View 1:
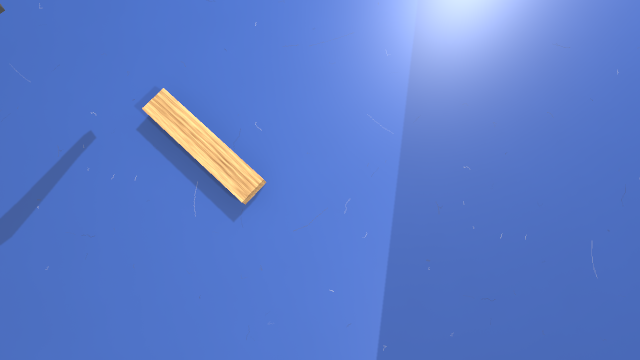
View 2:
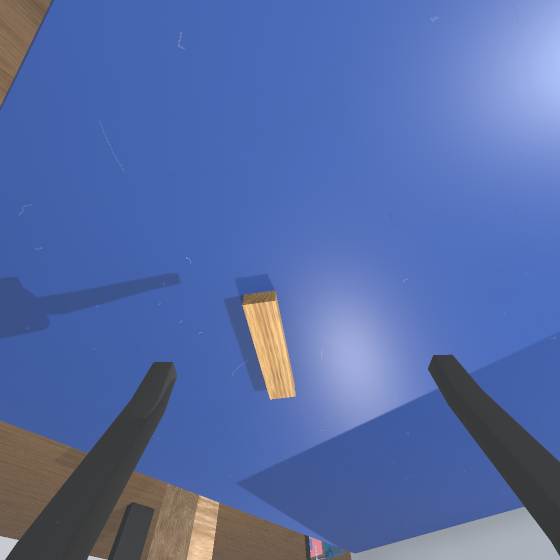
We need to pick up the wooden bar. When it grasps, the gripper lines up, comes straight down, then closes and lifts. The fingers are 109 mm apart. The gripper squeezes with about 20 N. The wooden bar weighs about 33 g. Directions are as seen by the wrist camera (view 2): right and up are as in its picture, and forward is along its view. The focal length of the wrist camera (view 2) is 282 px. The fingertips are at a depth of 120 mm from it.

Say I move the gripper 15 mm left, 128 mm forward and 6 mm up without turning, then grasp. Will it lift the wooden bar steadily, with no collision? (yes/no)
yes
